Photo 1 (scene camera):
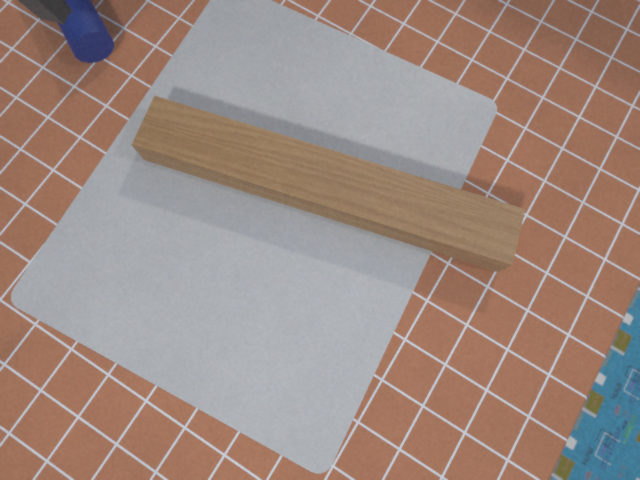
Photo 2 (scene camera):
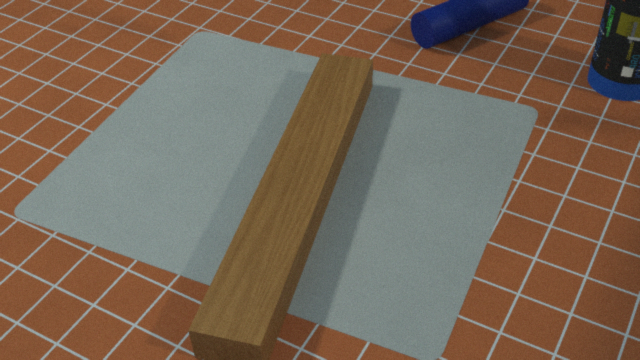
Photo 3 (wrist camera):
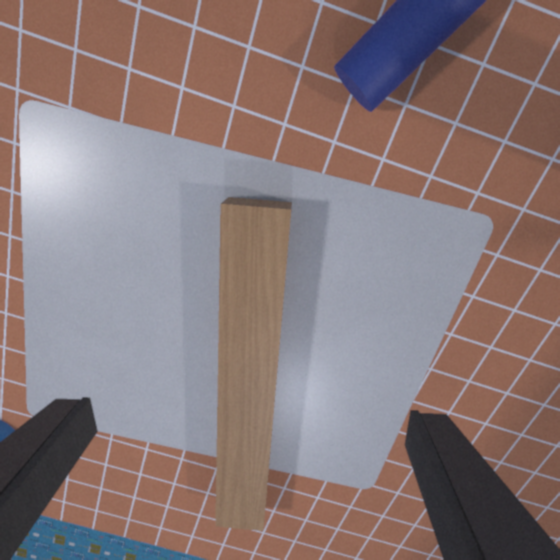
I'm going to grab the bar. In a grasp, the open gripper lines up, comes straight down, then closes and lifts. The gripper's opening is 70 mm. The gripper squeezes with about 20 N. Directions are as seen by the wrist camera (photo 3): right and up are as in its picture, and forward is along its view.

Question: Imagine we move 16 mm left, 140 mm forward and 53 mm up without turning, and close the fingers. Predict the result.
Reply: It's held firmly, and lifts cleanly.

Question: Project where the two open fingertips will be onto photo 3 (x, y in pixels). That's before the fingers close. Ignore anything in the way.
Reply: [185, 242] and [300, 244]

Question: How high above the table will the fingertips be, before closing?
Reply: 15 mm

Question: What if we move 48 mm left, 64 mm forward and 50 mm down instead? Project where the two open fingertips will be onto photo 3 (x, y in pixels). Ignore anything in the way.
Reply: [56, 479] and [228, 488]

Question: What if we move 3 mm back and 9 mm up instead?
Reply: [88, 379] and [411, 391]

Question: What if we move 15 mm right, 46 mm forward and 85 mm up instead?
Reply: [204, 126] and [404, 128]

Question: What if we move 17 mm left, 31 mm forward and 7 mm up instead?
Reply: [90, 355] and [315, 363]

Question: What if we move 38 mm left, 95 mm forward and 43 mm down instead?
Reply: [114, 432] and [258, 438]

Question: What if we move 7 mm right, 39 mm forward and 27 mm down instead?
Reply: [174, 451] and [385, 460]
